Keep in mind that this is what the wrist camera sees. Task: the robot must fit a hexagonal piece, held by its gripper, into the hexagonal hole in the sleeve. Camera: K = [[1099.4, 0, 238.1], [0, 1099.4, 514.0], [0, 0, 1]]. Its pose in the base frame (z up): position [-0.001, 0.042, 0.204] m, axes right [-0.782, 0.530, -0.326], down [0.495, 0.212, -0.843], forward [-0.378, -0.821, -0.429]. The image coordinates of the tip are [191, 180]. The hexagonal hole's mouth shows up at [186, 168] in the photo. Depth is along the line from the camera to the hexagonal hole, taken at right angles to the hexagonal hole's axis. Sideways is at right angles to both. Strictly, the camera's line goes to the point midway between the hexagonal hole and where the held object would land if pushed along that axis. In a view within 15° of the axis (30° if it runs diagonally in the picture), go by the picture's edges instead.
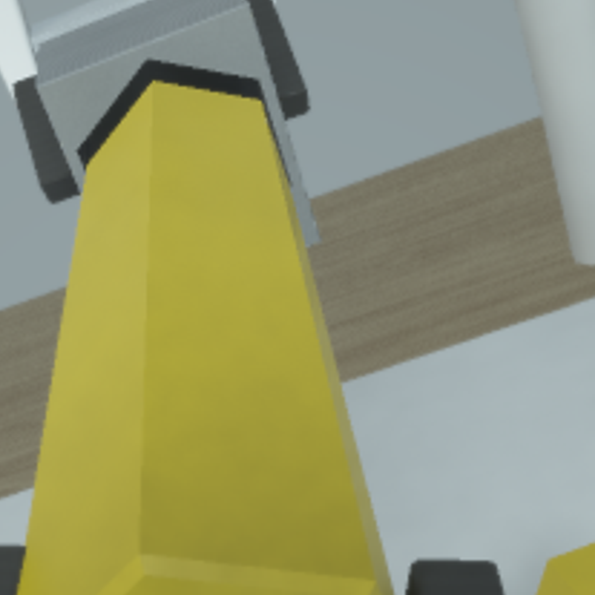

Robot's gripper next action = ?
Tilt the hexagonal piece's back end 7 degrees right and 3 degrees closer to the camera, pivoting on its tip. Then guide it straight in.

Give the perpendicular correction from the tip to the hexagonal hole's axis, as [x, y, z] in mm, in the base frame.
[0.0, 0.0, -0.1]

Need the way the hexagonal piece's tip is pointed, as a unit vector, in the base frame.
[-0.56, -0.81, 0.18]

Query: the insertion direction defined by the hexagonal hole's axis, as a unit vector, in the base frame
[-0.46, -0.88, 0.12]

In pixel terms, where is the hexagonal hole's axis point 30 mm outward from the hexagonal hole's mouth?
[203, 210]

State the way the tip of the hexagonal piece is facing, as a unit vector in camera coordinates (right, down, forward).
[-0.05, -0.60, 0.80]

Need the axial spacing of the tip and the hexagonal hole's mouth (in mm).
9.5

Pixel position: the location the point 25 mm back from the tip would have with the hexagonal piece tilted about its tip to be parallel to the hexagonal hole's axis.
[206, 217]

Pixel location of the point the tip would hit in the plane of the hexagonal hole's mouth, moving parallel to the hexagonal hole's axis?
[186, 168]

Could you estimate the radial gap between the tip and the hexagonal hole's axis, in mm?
0.1
